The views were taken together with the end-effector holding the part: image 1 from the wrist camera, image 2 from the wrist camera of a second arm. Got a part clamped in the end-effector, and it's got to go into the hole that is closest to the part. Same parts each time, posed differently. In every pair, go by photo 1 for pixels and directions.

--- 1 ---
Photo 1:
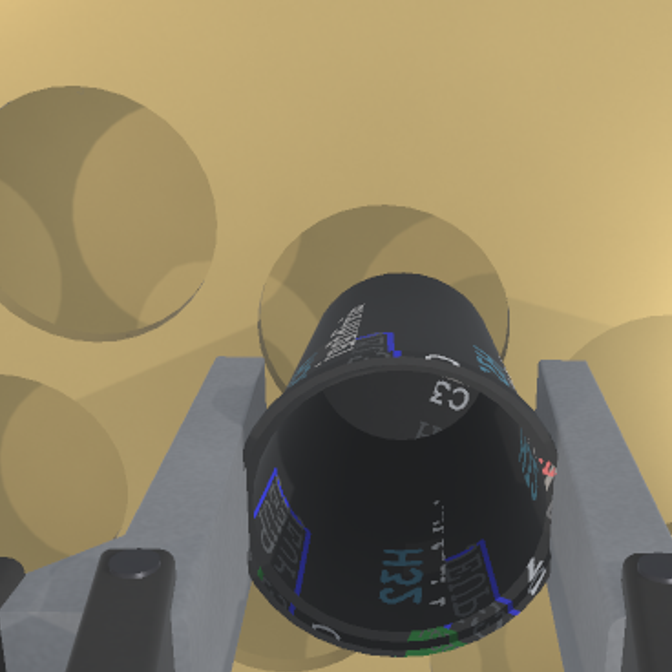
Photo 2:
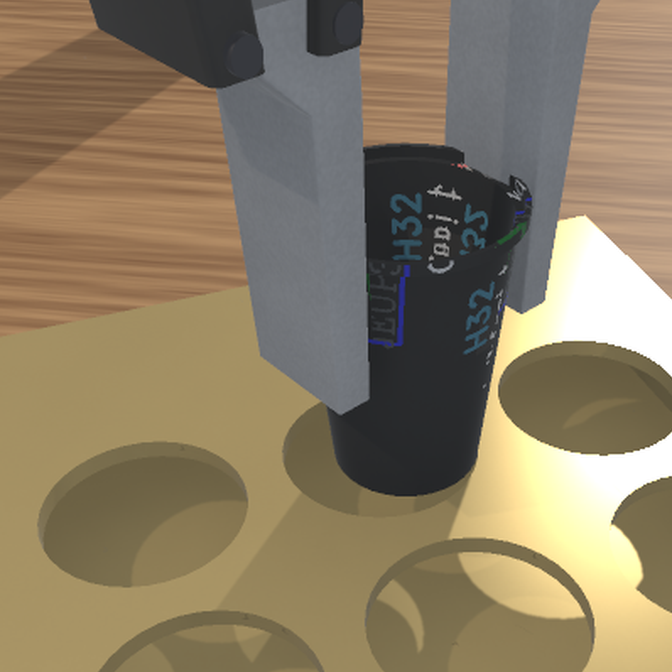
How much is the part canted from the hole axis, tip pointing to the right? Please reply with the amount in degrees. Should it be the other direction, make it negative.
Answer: 0.0
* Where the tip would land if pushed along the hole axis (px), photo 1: (401, 356)

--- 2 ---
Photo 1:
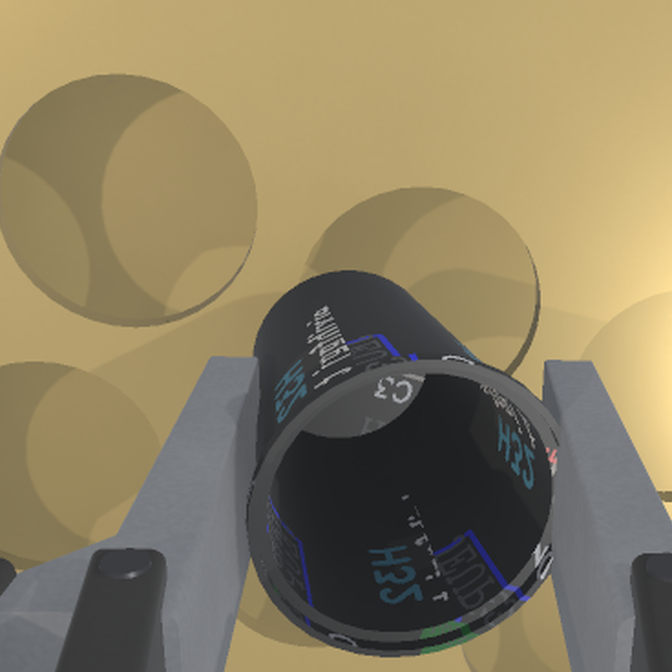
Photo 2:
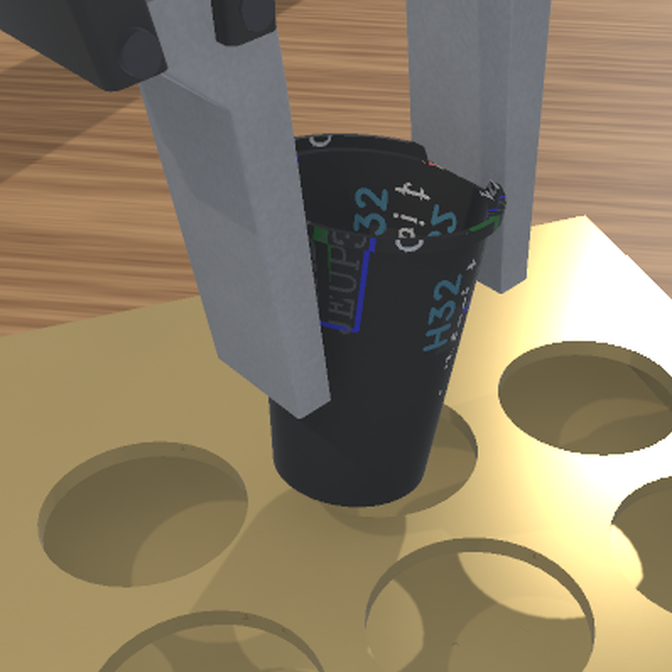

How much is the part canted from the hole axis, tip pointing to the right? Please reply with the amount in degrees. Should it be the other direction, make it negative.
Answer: -8.1
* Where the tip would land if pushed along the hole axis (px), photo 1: (343, 340)

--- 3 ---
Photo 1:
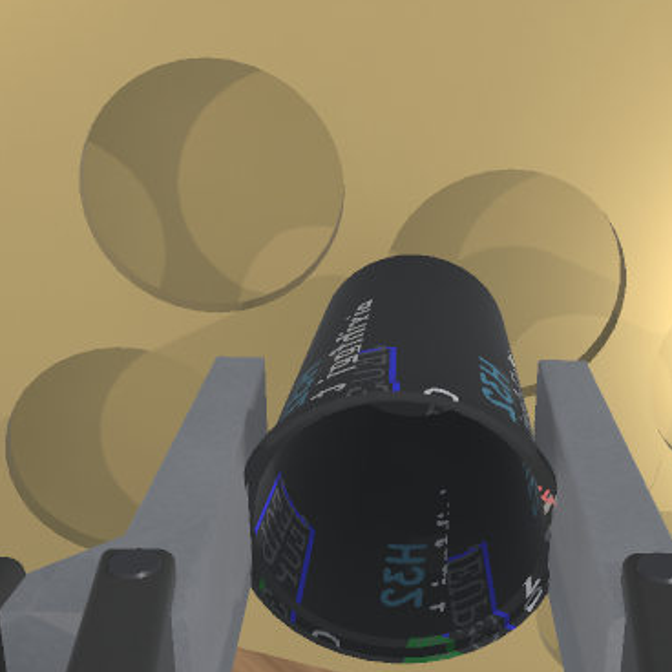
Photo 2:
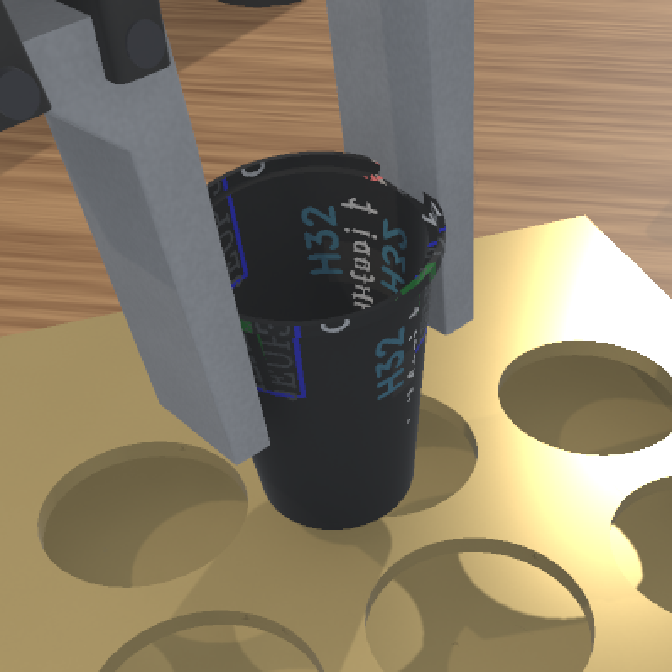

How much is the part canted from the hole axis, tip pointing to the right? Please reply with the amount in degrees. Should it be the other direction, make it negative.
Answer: 7.2
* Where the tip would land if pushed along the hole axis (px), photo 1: (410, 322)

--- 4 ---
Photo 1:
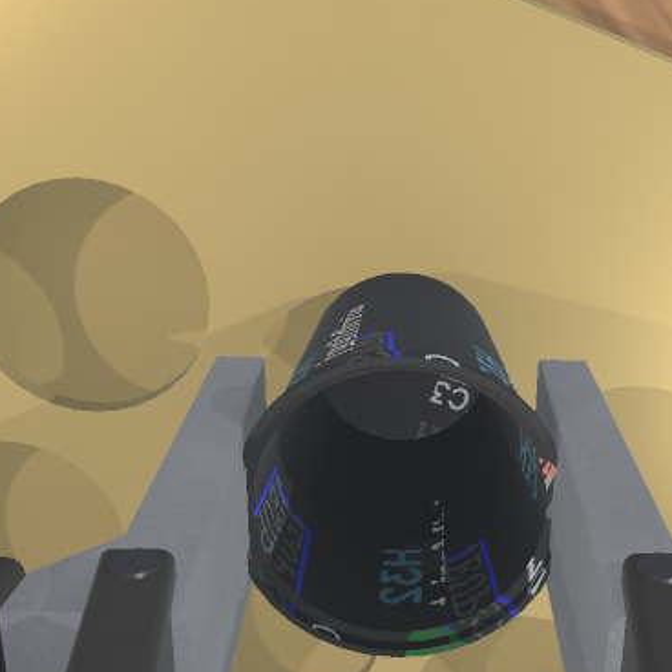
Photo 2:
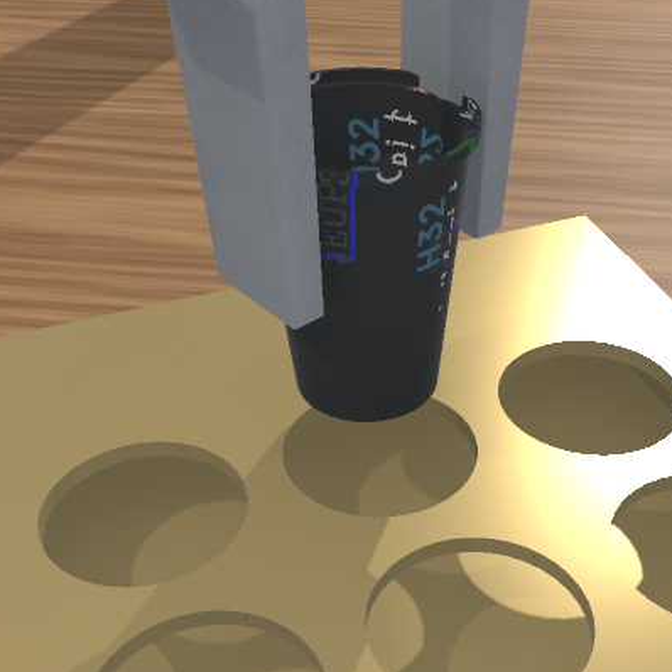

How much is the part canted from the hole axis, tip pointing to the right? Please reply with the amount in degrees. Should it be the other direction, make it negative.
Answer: 0.0
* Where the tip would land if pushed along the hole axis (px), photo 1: (401, 341)
